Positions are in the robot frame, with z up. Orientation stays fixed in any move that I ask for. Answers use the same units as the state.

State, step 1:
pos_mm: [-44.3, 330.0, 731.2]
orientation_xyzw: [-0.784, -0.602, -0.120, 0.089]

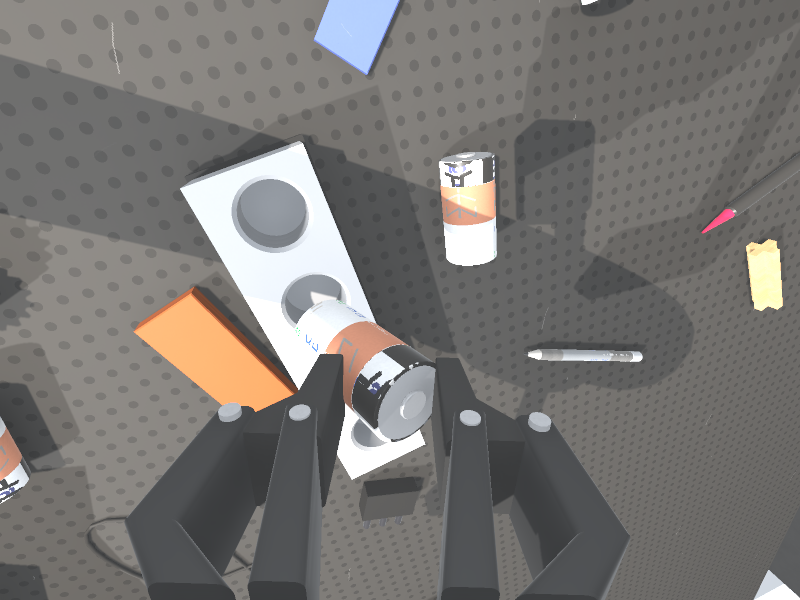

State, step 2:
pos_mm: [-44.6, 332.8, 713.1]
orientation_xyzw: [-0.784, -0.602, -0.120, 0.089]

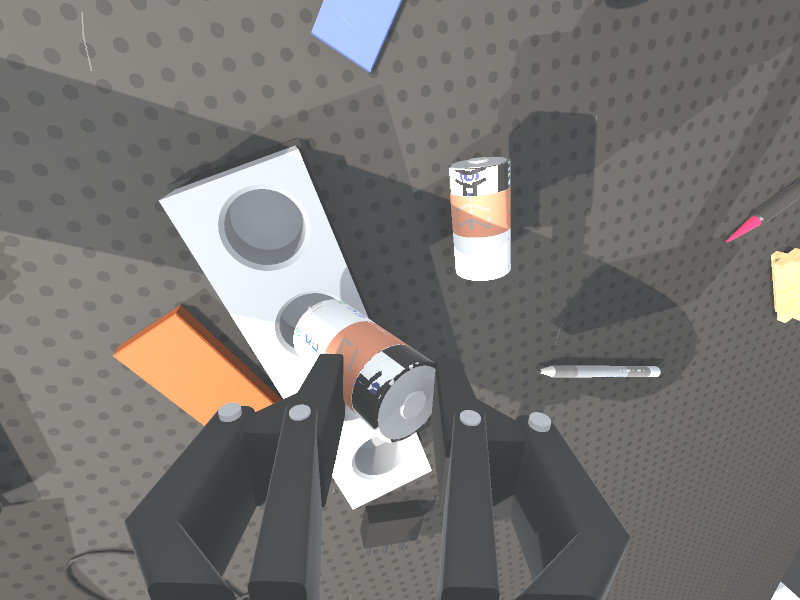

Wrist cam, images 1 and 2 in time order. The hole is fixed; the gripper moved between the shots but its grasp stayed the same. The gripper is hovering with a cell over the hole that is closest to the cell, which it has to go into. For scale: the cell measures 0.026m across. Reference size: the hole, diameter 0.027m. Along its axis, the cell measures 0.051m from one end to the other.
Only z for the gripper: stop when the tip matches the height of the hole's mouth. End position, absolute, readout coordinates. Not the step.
[-44.6, 332.8, 702.1]
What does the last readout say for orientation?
[-0.784, -0.602, -0.120, 0.089]
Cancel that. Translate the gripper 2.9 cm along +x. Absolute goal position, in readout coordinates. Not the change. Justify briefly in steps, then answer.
Now at [-44.6, 332.8, 713.1]
Move by [29.0, 0.0, 0.0]
x: -44.6 + 29.0 = -15.6
y: 332.8 + 0.0 = 332.8
z: 713.1 + 0.0 = 713.1
=> [-15.6, 332.8, 713.1]
